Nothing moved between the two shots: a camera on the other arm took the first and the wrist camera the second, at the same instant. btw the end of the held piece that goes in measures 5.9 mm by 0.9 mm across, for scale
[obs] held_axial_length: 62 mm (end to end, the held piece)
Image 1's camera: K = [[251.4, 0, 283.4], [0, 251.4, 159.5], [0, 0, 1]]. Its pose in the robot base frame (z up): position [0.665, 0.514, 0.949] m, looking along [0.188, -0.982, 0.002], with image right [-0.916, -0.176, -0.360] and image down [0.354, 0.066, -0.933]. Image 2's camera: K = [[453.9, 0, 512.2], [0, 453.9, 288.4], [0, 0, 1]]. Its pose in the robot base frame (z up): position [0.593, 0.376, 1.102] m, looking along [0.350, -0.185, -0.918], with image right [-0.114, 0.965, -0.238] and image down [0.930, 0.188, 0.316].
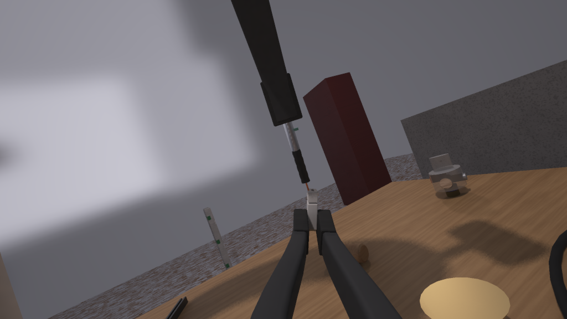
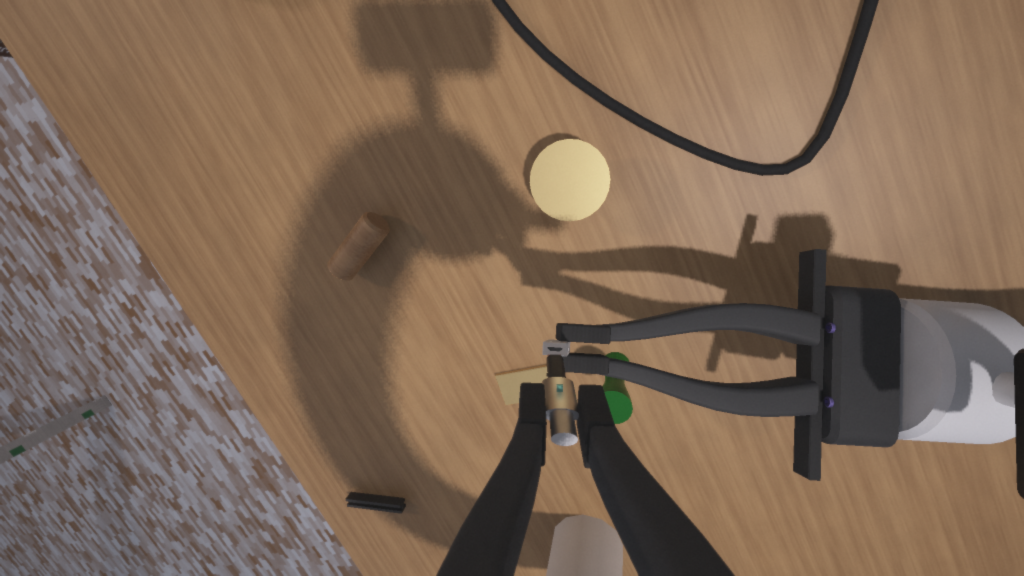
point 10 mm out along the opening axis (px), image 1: (312,173)
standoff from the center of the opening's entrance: 0.6 mm
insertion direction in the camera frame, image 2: [0.18, 0.07, 0.98]

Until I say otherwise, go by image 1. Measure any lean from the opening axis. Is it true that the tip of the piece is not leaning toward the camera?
Yes

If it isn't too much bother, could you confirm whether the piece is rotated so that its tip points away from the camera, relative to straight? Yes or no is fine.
Yes
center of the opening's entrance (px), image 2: (554,349)
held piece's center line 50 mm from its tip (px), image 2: (561,417)
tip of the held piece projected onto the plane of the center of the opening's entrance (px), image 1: (308,190)

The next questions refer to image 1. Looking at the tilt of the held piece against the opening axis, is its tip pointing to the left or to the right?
right

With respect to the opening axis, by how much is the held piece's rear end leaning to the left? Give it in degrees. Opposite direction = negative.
17.9
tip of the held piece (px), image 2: (554,355)
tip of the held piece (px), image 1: (308,189)

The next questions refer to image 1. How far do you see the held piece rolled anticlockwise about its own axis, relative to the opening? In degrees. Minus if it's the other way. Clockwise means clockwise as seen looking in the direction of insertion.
0.8
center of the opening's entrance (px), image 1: (312,190)
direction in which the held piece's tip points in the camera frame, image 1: [0.31, 0.93, 0.20]
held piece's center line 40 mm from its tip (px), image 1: (288,126)
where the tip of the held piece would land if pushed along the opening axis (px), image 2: (554,355)
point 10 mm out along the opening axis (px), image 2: (552,350)

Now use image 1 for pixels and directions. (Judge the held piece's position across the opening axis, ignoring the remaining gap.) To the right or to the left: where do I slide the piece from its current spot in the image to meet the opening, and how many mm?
To the right, 2.6 mm

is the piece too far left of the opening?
yes
